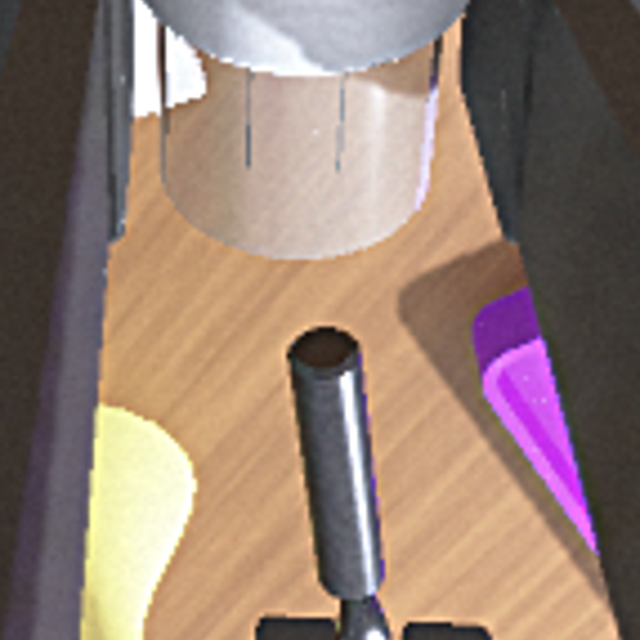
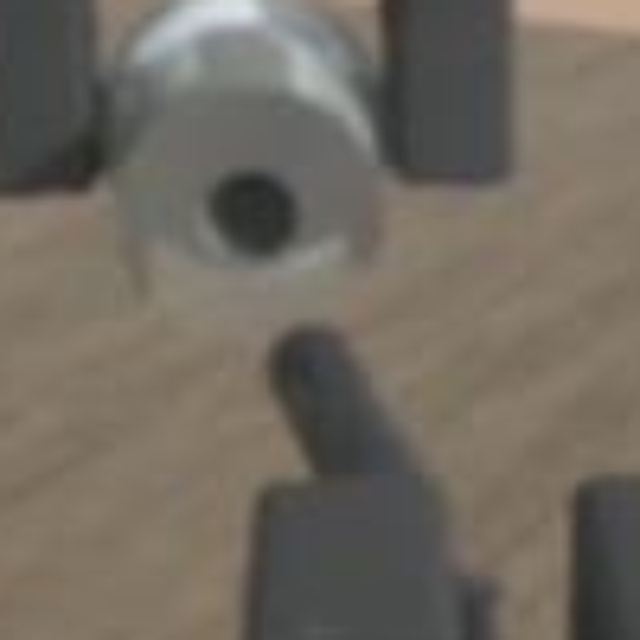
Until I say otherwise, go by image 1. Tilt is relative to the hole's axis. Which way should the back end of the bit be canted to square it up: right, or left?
It should be canted left.

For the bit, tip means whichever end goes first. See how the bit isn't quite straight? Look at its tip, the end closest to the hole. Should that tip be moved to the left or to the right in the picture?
Right

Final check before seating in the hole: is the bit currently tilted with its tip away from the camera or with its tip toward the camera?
It is tilted with its tip 4° away from the camera.

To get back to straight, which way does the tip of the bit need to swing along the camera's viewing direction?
Toward the camera

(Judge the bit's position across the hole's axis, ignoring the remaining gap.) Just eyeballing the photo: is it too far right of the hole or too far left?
It's too far right.

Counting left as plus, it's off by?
-3 mm

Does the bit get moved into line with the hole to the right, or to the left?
left

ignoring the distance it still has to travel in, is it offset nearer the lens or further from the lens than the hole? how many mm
further from the lens, 2 mm
